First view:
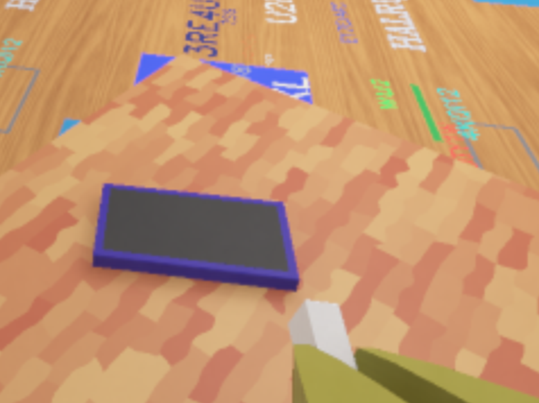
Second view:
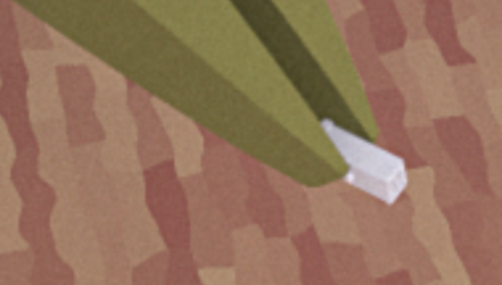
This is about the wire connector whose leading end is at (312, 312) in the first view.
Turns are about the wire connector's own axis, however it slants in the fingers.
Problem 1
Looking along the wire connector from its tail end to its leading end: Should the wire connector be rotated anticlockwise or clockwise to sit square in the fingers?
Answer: Anticlockwise
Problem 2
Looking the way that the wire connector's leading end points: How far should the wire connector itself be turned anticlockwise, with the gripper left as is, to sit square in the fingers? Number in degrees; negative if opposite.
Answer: 8.1
